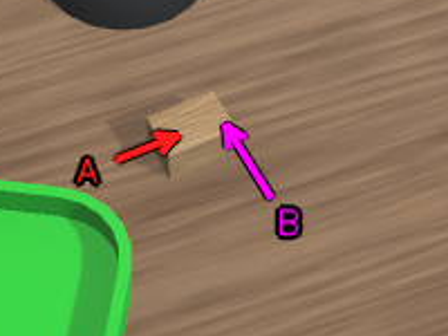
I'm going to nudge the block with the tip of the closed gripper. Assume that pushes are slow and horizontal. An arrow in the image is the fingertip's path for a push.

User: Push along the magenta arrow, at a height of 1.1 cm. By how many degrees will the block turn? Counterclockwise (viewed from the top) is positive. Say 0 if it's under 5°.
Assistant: 45
